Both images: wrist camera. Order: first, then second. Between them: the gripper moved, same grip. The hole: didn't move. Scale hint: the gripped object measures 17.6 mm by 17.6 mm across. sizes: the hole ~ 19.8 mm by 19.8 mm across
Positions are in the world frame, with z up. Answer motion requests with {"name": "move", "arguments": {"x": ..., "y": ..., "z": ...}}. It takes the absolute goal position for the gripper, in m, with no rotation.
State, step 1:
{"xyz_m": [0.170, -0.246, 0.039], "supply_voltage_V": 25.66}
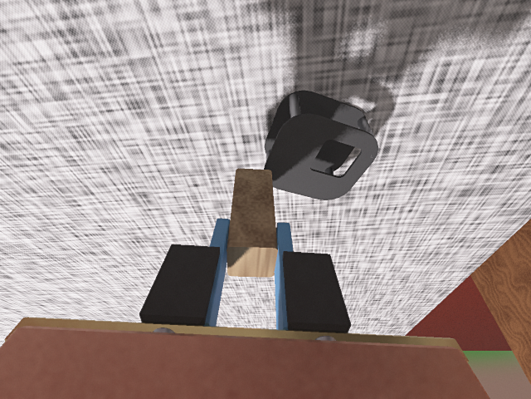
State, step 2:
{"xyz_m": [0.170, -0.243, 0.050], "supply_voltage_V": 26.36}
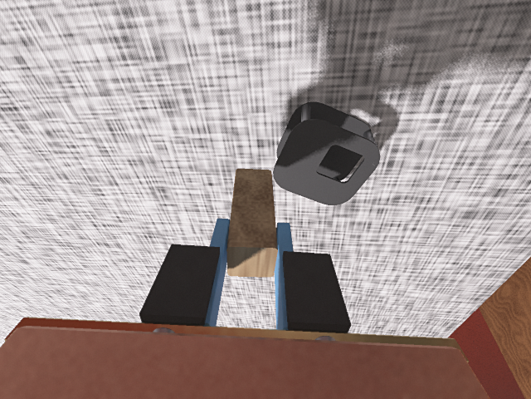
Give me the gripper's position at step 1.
[0.170, -0.246, 0.039]
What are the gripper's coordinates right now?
[0.170, -0.243, 0.050]
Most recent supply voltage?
26.36 V
